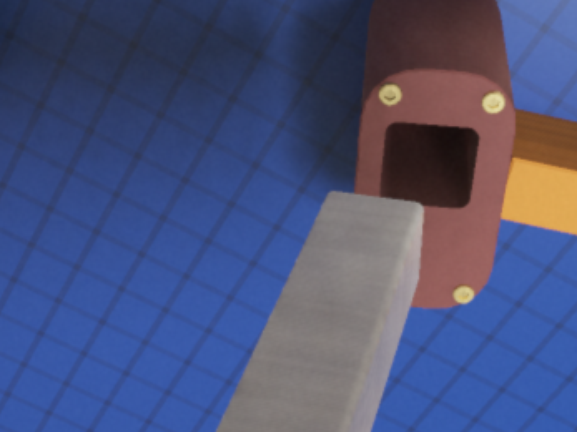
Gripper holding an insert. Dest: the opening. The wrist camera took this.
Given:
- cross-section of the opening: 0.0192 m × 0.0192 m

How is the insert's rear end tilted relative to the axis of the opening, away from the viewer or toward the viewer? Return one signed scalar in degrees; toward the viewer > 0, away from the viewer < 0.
0

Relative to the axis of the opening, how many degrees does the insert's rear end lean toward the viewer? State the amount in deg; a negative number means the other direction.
0

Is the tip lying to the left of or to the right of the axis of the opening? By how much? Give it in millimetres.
10.1 mm left

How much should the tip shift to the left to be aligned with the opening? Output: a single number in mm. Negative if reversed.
-10.1

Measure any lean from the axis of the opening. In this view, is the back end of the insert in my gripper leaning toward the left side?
Yes

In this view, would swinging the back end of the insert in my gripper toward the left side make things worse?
Yes

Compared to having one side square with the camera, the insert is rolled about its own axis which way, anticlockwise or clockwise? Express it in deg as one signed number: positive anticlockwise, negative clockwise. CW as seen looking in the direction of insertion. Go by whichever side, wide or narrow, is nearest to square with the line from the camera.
16

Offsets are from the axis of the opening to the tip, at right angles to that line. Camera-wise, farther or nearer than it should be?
Nearer

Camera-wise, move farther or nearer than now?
Farther

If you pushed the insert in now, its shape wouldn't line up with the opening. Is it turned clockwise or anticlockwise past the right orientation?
It's turned anticlockwise past it.

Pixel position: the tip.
[373, 238]

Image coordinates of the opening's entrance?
[428, 166]

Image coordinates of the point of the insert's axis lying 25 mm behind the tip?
[340, 322]

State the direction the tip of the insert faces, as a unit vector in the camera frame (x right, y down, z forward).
[0.25, -0.57, 0.78]

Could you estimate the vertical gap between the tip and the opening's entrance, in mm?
43.6

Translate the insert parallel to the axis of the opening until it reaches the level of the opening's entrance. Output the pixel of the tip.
[379, 123]

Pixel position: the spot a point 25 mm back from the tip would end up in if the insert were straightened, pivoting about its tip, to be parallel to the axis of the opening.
[368, 324]
